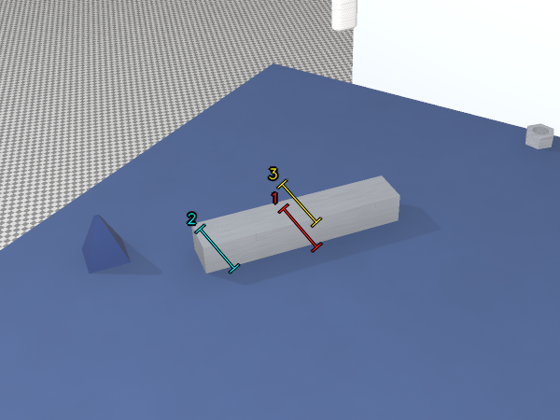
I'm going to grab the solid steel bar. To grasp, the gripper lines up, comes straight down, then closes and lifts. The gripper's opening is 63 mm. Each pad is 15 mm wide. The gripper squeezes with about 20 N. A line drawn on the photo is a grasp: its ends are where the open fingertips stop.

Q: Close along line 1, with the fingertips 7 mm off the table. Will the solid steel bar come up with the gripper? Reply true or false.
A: true
